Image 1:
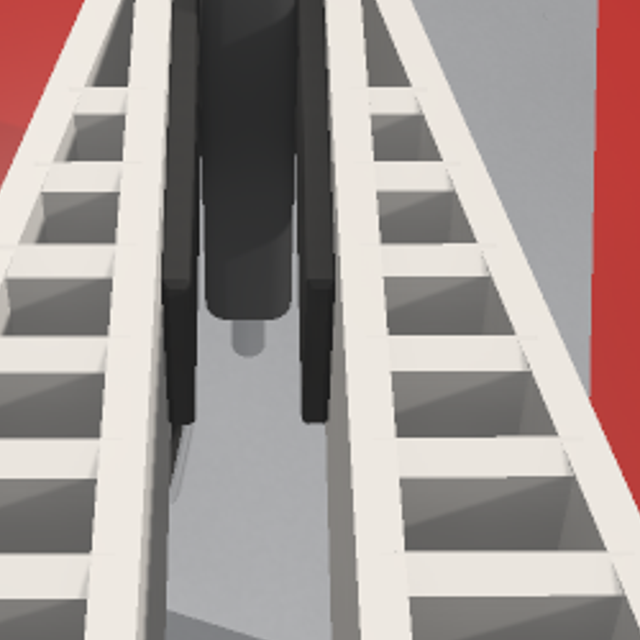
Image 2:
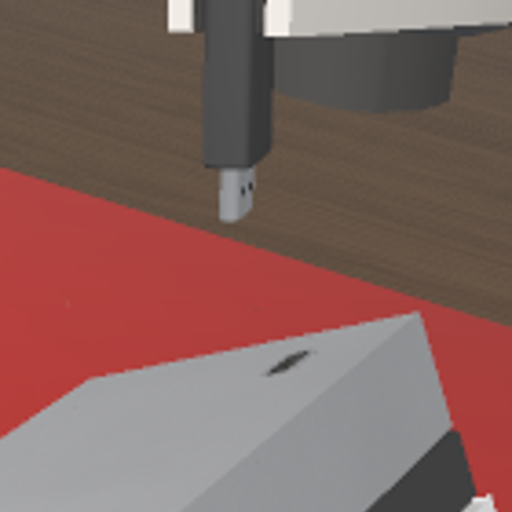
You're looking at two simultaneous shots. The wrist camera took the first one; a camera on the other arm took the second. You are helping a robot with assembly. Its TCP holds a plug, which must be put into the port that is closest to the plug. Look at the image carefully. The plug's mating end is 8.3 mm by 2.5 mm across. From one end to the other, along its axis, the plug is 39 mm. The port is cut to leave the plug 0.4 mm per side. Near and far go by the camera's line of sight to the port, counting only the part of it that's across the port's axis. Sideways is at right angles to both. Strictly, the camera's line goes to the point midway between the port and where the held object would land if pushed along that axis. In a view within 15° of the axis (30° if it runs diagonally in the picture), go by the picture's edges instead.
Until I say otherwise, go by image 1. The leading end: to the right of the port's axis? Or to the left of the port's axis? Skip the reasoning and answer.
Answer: Right
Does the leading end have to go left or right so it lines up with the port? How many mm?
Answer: 0.8 mm left
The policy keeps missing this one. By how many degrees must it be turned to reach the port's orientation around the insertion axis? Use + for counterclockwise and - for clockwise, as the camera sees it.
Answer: -9°
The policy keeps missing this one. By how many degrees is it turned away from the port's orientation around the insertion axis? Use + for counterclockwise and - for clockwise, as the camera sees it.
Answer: 9°
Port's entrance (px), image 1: [158, 449]
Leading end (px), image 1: [248, 314]
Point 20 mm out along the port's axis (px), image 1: [237, 312]
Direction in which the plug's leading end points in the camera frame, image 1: [-0.01, 0.70, 0.72]
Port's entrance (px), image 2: [288, 362]
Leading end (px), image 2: [236, 214]
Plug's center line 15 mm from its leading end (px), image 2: [238, 95]
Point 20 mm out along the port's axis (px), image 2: [242, 213]
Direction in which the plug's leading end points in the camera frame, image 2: [0.00, 0.92, 0.39]
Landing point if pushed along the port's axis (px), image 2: [282, 364]
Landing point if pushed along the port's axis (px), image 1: [169, 452]
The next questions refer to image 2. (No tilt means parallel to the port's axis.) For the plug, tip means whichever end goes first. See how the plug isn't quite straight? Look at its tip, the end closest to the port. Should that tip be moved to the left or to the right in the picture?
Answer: Right
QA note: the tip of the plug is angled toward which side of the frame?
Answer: Left
